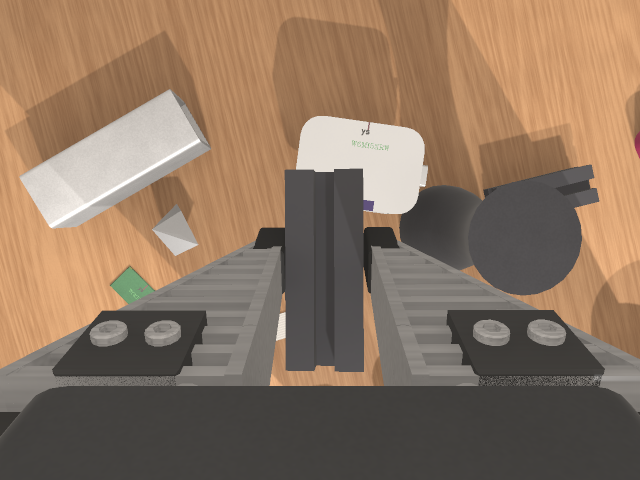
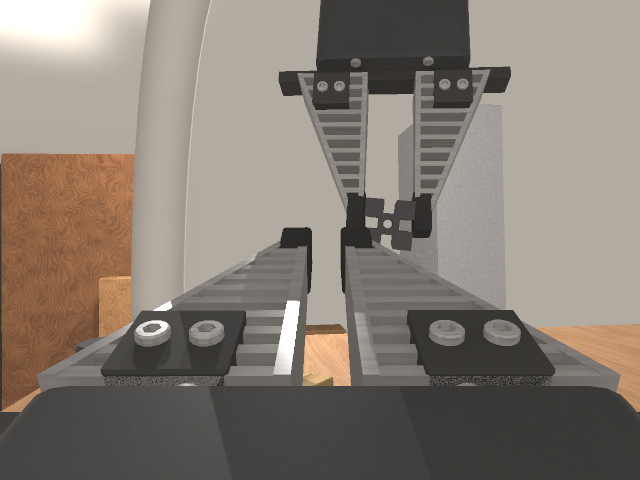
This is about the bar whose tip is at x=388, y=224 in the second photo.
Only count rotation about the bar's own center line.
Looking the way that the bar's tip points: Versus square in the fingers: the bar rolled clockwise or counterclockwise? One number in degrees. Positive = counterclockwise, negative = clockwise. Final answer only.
4
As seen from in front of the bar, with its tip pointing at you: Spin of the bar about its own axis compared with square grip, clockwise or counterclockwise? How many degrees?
clockwise, 4 degrees
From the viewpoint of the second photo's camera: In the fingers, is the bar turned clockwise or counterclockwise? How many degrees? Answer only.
clockwise, 4 degrees
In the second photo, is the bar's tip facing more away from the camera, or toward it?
toward
